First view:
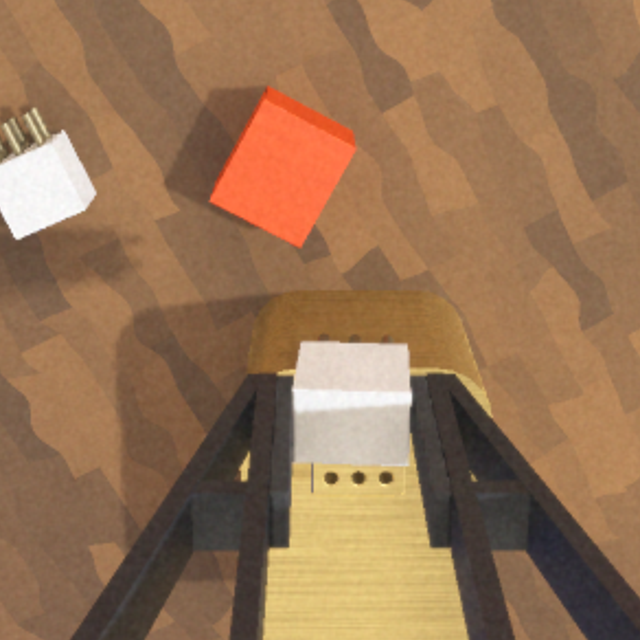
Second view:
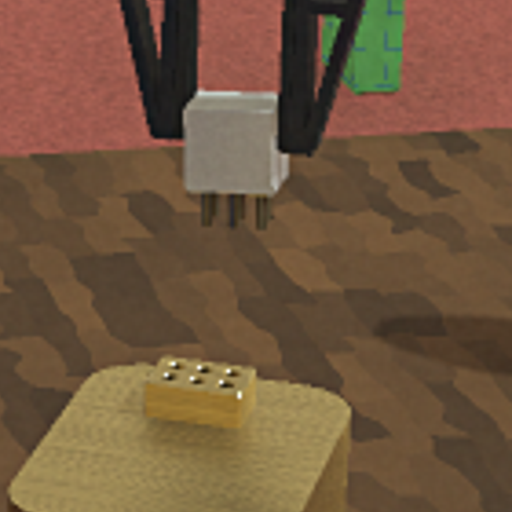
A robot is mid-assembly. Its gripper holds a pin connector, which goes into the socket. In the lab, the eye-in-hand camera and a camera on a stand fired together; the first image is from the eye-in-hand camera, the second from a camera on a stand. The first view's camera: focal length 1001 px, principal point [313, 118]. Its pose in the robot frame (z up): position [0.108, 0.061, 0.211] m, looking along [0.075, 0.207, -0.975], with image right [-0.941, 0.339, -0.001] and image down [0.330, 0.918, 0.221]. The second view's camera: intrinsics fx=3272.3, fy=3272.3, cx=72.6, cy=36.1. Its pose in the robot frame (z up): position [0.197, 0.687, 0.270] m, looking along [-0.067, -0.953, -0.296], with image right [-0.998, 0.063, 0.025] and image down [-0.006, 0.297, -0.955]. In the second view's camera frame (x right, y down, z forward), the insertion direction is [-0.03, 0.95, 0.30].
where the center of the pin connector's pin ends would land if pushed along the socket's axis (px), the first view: [351, 310]
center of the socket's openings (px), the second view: [201, 374]
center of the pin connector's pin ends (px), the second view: [237, 221]
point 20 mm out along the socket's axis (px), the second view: [205, 267]
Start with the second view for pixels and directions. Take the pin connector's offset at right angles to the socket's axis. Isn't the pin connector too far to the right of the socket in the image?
Yes
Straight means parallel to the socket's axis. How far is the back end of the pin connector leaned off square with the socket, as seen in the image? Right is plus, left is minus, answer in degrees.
-4°
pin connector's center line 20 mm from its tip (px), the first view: [351, 418]
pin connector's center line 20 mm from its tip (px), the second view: [235, 116]
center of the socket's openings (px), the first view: [358, 466]
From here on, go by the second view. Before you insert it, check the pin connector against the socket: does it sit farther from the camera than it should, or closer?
Farther
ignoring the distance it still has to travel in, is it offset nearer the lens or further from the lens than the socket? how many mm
further from the lens, 30.3 mm
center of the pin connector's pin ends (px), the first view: [355, 354]
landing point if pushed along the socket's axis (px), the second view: [233, 310]
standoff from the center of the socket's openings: 17.4 mm
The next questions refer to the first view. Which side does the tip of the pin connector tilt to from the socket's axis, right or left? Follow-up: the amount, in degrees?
right, 4°
